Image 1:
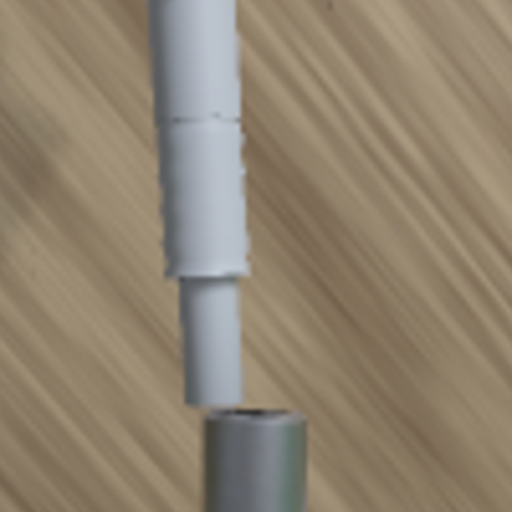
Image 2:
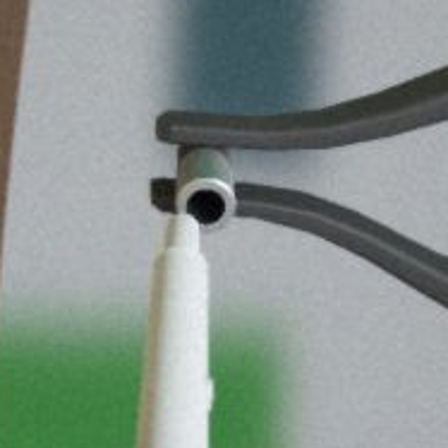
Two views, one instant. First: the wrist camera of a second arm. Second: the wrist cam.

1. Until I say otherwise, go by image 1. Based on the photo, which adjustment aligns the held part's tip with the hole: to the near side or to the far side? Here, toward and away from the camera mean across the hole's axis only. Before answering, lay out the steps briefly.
Image 1: tip at (214, 405), hole at (256, 413)
Image 2: tip at (182, 227), hole at (205, 206)
Let g be the gap along the axis, d the offset away from image 1's camera, and s the offset to the right in image 1
s ≈ -3.7 mm
In image 1 it looks 0.6 mm out along the axis: 1.0 g + 0.08 d = 0.6
In image 2 it looks -3.8 mm across the axis (right is positive): -0.99 d + 0.14 s = -3.8
Solving: g = 0.3 mm, d = 3.3 mm
So: Near side
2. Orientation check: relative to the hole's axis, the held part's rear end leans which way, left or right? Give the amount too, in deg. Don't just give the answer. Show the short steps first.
Tip at (214, 405)
30 mm back along its center line: (194, 66)
If it were straight, that would be at (220, 65)
The difference has a component of 26.2 px left
At about 11.37 px/mm, that's 26.2 / 11.37 = 2.3 mm
Its rear end leans asin(2.3 / 30) = 4° that way, so its tip points right
So: 4° left
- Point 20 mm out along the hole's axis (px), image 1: (260, 183)
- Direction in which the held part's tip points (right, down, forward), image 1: [0.06, 0.99, 0.10]
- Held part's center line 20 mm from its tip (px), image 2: (178, 304)
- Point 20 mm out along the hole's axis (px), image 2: (208, 271)
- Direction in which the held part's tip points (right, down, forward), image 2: [0.04, -0.54, 0.84]
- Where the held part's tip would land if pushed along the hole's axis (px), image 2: (182, 226)
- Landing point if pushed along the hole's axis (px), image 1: (214, 409)
